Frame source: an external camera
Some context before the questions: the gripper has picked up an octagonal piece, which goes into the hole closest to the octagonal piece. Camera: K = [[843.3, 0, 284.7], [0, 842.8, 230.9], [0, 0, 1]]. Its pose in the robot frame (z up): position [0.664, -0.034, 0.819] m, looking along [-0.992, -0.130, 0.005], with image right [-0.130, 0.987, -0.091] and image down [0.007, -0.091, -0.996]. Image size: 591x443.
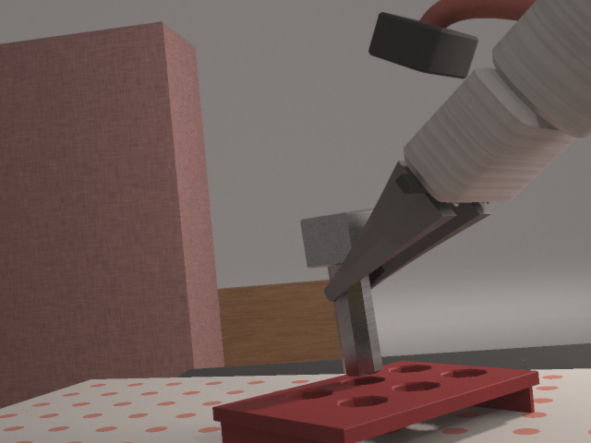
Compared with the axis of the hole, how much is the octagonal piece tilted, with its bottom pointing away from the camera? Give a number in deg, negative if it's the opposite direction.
1
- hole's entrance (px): (362, 380)
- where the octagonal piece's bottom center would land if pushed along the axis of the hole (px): (364, 380)
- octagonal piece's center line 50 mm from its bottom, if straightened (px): (355, 286)
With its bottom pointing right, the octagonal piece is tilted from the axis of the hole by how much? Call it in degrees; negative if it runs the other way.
4
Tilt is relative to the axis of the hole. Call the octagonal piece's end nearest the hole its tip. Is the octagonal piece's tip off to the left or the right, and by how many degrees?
The right, 4°
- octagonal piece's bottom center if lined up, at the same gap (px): (361, 372)
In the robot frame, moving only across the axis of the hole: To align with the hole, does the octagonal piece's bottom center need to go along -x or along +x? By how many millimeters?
Unclear from this view: probably between 12.0 mm -x and 2.0 mm +x. I'd look again from closer, or from another side.
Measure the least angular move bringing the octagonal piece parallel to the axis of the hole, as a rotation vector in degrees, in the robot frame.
[-4, -1, 0]
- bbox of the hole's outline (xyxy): [341, 376, 383, 385]
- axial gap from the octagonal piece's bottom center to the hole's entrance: 4.8 mm
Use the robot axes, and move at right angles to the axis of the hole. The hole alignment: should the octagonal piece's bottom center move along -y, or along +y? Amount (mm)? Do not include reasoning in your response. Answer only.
-y, 1.2 mm
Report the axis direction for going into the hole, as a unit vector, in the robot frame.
[0.00, 0.00, -1.00]
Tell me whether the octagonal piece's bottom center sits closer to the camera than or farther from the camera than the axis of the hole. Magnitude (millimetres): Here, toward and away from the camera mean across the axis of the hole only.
Hard to tell from this view: somewhere between 8.0 mm closer and 6.0 mm farther. A closer look or another angle would help.
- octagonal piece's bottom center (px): (363, 372)
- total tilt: 4°
